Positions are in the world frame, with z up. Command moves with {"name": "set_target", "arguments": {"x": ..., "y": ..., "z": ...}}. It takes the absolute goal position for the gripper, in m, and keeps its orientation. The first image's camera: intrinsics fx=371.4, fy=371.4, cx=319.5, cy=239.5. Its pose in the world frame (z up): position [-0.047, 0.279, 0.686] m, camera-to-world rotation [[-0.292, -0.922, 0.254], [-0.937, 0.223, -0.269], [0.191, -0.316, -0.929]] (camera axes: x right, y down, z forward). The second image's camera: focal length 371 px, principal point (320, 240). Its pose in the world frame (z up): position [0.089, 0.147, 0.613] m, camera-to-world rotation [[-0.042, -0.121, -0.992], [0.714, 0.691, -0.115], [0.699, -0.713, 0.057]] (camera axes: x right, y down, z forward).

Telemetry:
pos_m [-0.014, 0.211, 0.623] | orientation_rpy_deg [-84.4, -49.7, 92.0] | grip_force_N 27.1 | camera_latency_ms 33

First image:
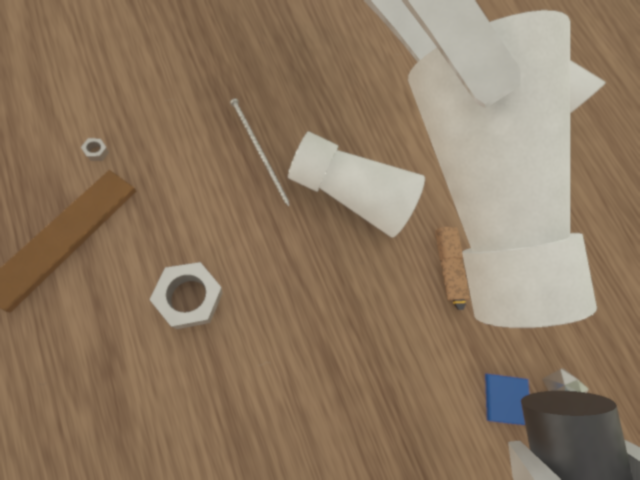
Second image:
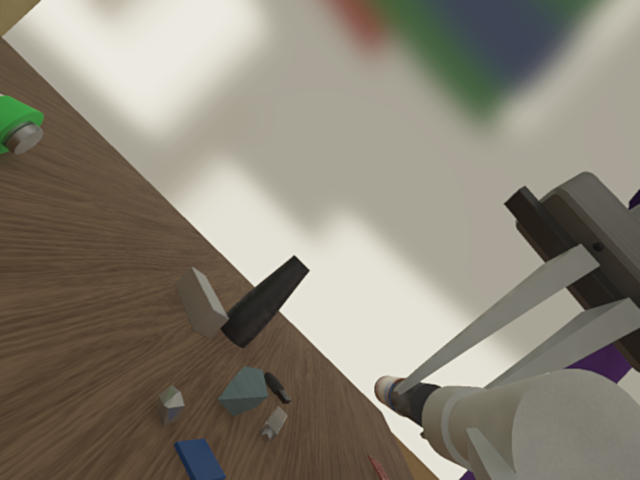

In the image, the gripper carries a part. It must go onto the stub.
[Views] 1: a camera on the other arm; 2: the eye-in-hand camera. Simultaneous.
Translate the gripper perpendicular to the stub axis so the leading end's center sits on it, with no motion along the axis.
{"name": "set_target", "arguments": {"x": -0.015, "y": 0.207, "z": 0.623}}
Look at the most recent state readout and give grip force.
27.1 N
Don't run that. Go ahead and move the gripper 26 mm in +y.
{"name": "set_target", "arguments": {"x": -0.014, "y": 0.237, "z": 0.623}}
